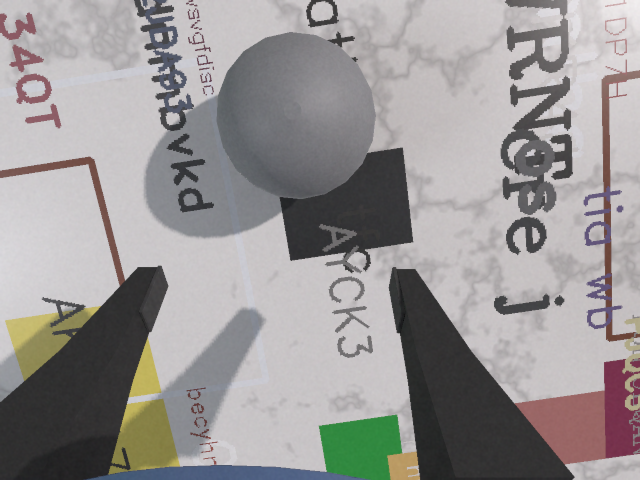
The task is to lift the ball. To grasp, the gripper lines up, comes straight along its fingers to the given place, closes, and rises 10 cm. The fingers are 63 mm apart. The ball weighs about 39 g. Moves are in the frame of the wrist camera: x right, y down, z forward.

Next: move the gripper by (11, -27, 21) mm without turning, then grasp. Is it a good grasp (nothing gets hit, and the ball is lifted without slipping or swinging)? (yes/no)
no
